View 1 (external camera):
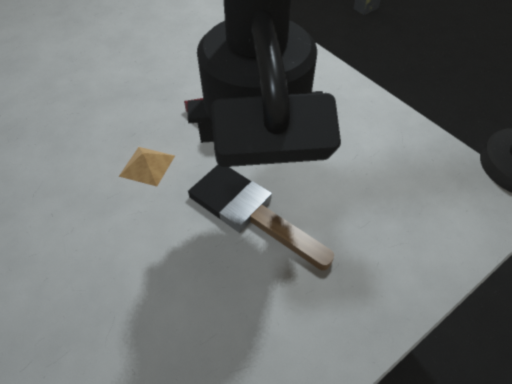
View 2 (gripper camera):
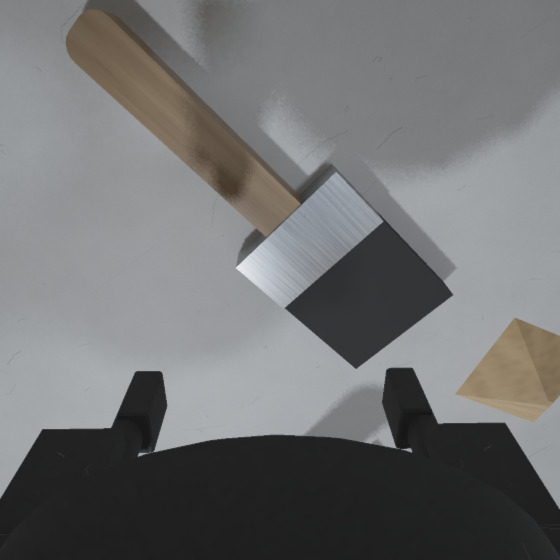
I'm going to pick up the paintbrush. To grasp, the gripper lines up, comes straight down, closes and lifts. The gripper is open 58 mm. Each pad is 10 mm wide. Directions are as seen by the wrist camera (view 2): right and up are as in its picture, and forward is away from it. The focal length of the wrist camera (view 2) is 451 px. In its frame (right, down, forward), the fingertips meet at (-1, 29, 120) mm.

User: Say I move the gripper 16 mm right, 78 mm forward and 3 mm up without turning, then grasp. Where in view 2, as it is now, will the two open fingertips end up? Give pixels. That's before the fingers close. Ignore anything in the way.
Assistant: (247, 337) and (379, 336)

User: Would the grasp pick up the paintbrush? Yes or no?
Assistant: No
